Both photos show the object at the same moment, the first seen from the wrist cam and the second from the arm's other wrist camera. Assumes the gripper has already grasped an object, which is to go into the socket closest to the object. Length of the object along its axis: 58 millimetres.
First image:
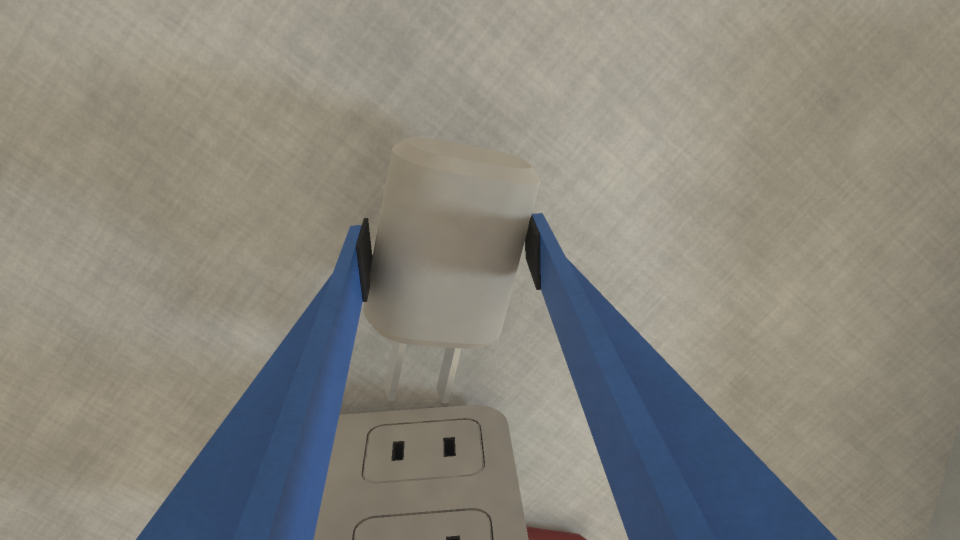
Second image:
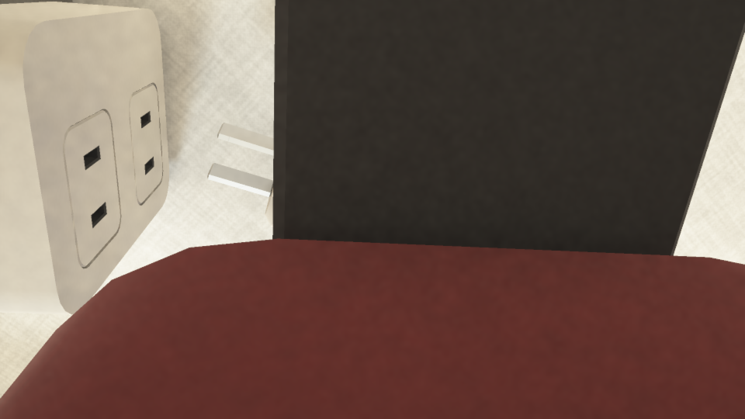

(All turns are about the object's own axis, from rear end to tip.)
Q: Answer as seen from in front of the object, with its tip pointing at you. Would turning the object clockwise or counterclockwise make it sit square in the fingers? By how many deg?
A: counterclockwise, 13 degrees
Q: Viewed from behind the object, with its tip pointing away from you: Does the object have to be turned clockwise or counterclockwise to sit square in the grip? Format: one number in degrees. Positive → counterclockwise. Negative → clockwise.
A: -13
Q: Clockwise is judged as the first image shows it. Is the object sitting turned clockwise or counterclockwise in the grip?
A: counterclockwise
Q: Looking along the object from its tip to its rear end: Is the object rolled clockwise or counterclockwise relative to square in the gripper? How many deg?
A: clockwise, 13 degrees
